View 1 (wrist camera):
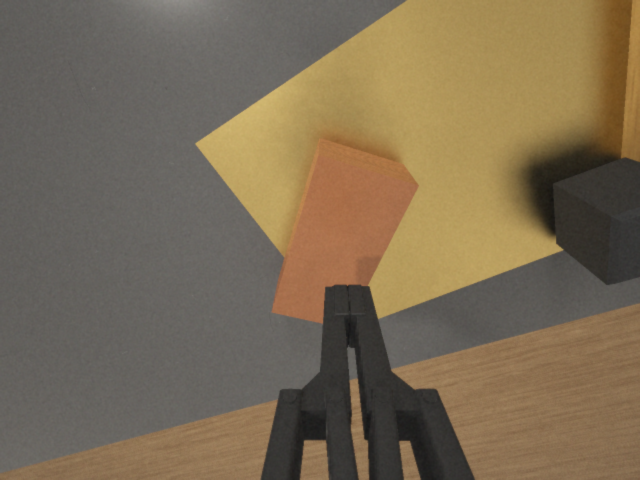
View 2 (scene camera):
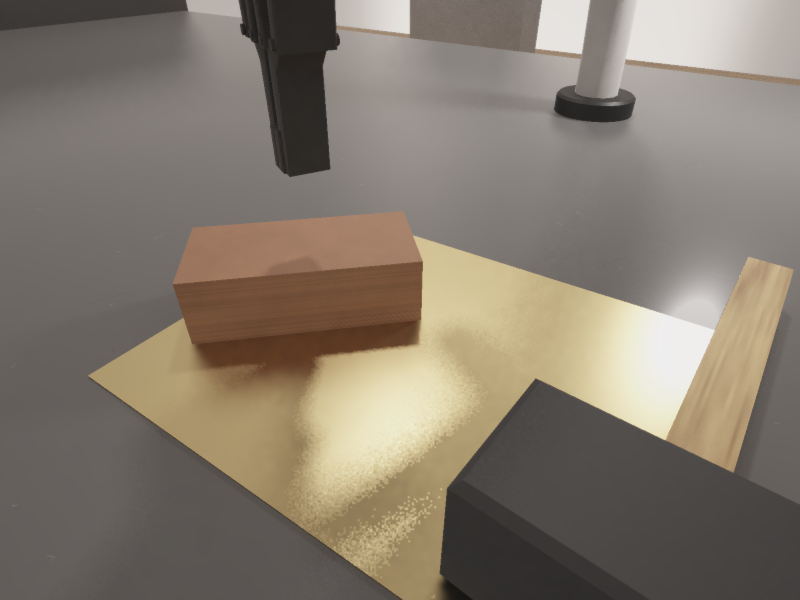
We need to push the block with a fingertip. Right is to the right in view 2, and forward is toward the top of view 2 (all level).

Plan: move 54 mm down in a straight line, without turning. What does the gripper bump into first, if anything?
The block
